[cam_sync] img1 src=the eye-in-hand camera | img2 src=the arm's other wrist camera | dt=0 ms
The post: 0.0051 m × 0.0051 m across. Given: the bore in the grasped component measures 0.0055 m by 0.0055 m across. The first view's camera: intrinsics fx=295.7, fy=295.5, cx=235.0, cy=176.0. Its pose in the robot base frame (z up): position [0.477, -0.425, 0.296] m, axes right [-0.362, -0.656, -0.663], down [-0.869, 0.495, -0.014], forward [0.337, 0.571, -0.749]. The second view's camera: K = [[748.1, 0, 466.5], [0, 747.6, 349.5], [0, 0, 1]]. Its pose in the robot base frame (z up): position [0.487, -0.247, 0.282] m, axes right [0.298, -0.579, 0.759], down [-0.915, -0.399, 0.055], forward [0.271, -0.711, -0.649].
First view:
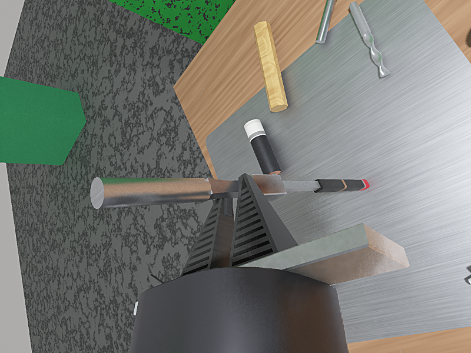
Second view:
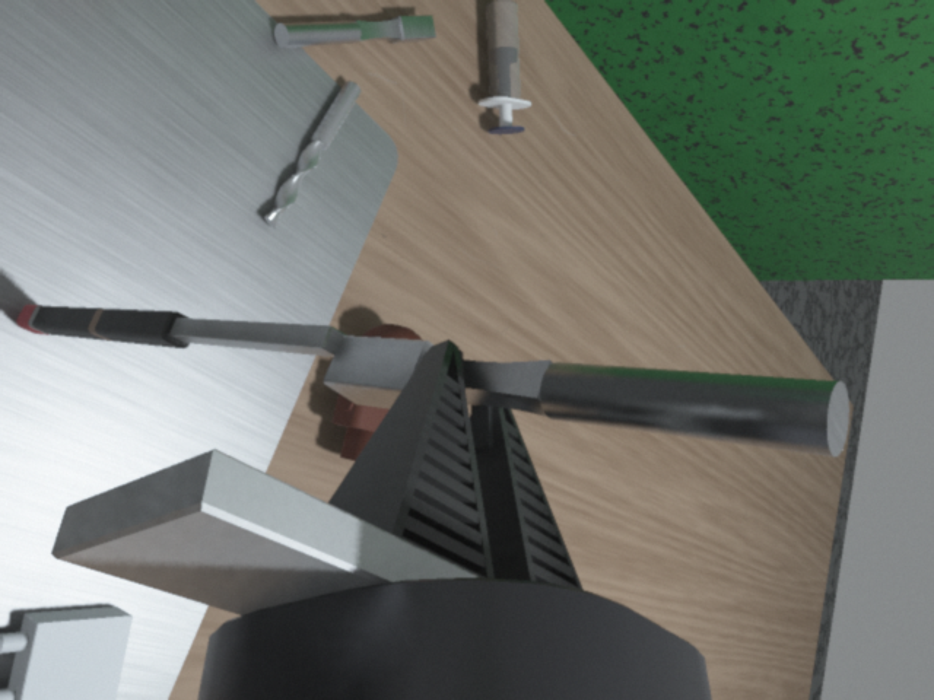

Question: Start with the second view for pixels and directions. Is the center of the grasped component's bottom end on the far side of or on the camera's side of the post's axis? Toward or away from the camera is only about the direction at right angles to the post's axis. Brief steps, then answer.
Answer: The second view: leading end at (350, 370), post at (335, 341)
The first view: leading end at (275, 188), post at (265, 186)
Let g be the gap along the axis, d the offset away from the second view's camera, and s the offset downward in the second view
s ≈ 5.6 mm
In the second view it looks 3.4 mm out along the axis: 0.64 g + 0.77 d - 0.02 s = 3.4
In the first view it looks -5.6 mm out along the axis: 0.58 g - 0.56 d - 0.59 s = -5.6
Solving: g = 0.2 mm, d = 4.4 mm
Answer: Far side
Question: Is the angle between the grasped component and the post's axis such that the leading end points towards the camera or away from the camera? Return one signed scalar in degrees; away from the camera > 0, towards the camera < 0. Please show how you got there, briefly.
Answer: Leading end at (350, 370)
50 mm back along its center line: (549, 390)
If it were straight, that would be at (550, 392)
The difference has a component of 1.5 px towards the camera
At about 3.42 px/mm, that's 1.5 / 3.42 = 0.4 mm
Its rear end leans asin(0.4 / 50) = 0° that way
Answer: 0
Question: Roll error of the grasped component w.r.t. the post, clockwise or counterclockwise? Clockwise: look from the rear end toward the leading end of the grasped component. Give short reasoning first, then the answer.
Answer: Across its leading end, its midline runs from (339, 394) to (360, 347)
Matched to the post, that would run from (341, 395) to (359, 346)
So it's rolled about 5° clockwise
Answer: Clockwise
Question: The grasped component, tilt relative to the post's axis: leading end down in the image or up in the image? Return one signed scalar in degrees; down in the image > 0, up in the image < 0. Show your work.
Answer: Leading end at (350, 370)
50 mm back along its center line: (549, 390)
If it were straight, that would be at (550, 392)
The difference has a component of 2.3 px up in the image
At about 6.09 px/mm, that's 2.3 / 6.09 = 0.4 mm
Its rear end leans asin(0.4 / 50) = 0° that way
Answer: 0
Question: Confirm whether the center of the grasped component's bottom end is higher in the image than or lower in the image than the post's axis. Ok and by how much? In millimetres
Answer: Lower, 5.6 mm
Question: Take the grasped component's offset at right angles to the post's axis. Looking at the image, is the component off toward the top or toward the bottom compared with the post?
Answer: It's off toward the bottom of the image.
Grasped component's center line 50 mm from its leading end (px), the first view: (206, 189)
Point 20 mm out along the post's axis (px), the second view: (405, 346)
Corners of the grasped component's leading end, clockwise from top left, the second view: (343, 334), (377, 359), (357, 405), (321, 382)
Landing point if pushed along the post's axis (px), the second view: (349, 370)
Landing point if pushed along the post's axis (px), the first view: (276, 188)
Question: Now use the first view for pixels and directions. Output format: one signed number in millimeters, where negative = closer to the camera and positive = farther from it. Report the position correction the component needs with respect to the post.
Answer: 7.1
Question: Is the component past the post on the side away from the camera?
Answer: No
